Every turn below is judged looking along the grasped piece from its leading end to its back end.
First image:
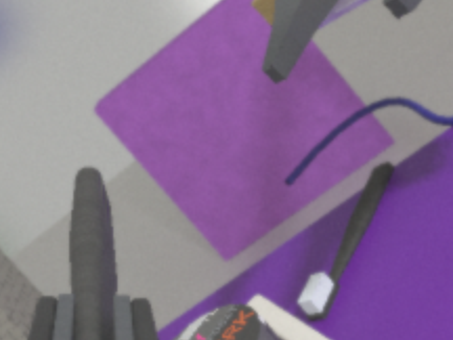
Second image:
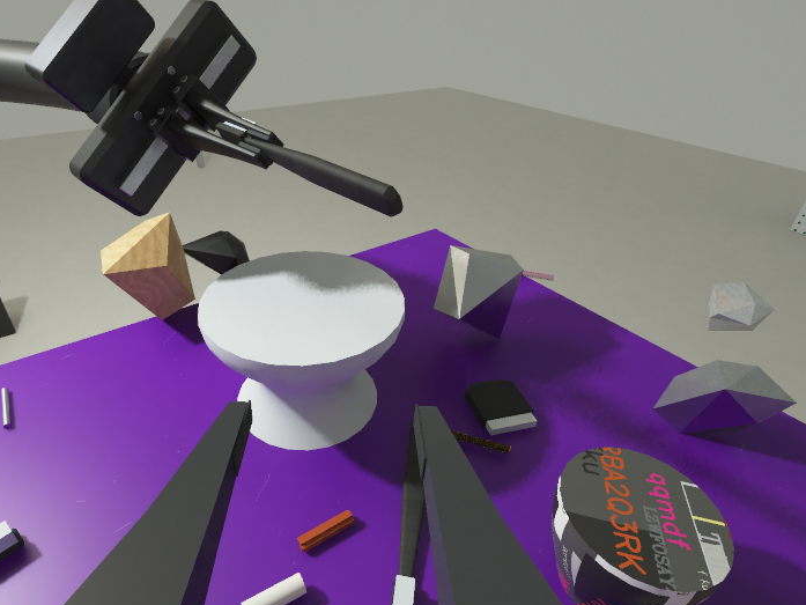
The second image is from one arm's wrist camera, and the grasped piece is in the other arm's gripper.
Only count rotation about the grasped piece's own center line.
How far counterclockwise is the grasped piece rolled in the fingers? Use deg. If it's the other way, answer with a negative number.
-17
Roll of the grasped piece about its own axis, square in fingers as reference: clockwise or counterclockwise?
Clockwise
